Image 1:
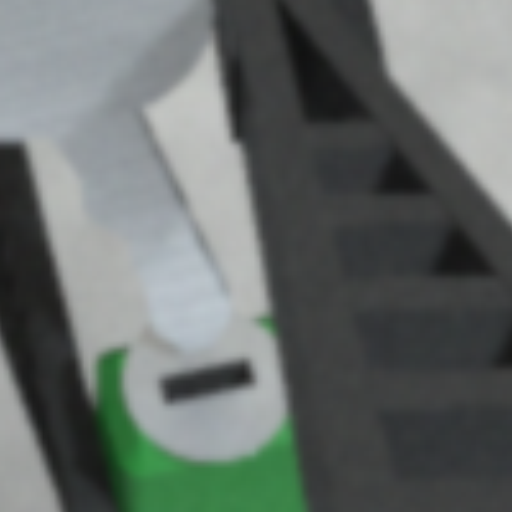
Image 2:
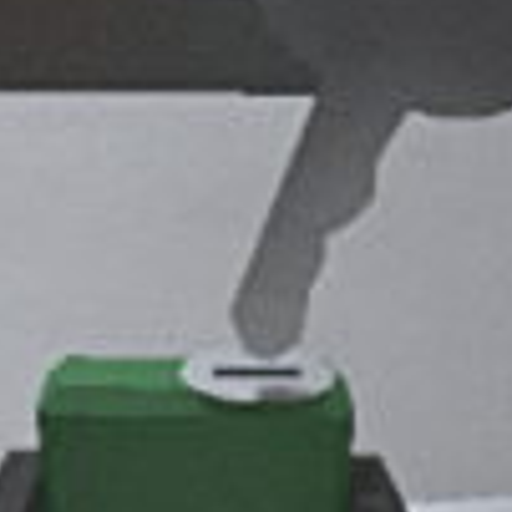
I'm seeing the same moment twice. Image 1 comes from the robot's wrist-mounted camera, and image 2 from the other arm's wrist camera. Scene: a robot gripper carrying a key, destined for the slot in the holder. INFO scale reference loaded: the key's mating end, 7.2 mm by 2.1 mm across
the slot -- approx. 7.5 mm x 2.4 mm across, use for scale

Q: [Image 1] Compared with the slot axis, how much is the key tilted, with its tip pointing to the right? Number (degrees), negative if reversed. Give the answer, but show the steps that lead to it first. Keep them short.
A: Tip at [200, 338]
30 mm back along its center line: [62, 62]
If it were straight, that would be at [204, 96]
The difference has a component of 144.3 px to the left
At about 13.88 px/mm, that's 144.3 / 13.88 = 10.4 mm
Its rear end leans asin(10.4 / 30) = 20° that way, so its tip points to the right
So: 20
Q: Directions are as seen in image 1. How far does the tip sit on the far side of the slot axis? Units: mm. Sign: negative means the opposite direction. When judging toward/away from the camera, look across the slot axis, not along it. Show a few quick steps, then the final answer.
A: Image 1: tip at [200, 338], slot at [207, 381]
Image 2: tip at [259, 352], slot at [257, 373]
Let g be the gap along the axis, d the offset away from image 1's camera, and s the offset to the right in image 1
s ≈ -0.6 mm
In image 1 it looks 3.1 mm out along the axis: 0.52 g + 0.85 d = 3.1
In image 2 it looks 1.7 mm out along the axis: 0.94 g - 0.34 d + 0.09 s = 1.7
Solving: g = 2.6 mm, d = 2.1 mm
So: 2.1
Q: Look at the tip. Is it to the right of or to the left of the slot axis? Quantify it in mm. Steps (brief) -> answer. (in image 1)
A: Tip at [200, 338], slot at [207, 381]
Gap along the axis ≈ 2.6 mm
Pushed straight in, it lands at [199, 357]
Its miss has a component of 7.9 px to the left
Scale that way ≈ 12.81 px/mm
Offset = 7.9 / 12.81 = 0.6 mm
So: Left, 0.6 mm
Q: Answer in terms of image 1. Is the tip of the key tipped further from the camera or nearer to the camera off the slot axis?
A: Nearer
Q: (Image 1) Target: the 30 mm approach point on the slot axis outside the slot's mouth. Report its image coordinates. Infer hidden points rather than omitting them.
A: [212, 143]
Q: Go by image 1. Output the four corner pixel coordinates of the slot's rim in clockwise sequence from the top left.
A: [157, 378], [248, 358], [257, 385], [165, 405]
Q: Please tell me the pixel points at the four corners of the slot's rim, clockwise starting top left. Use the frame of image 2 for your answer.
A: [213, 367], [299, 369], [301, 378], [214, 377]
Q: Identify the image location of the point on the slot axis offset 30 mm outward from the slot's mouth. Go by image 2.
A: [271, 20]
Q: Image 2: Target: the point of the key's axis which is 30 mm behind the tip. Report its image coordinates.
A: [397, 28]
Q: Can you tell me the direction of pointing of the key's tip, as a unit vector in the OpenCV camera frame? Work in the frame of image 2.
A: [-0.34, 0.77, 0.55]
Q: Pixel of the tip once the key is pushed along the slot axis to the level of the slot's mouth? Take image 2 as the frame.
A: [258, 381]
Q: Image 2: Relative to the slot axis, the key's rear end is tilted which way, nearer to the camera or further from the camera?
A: Nearer
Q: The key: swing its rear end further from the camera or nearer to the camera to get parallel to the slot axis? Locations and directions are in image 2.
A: Further
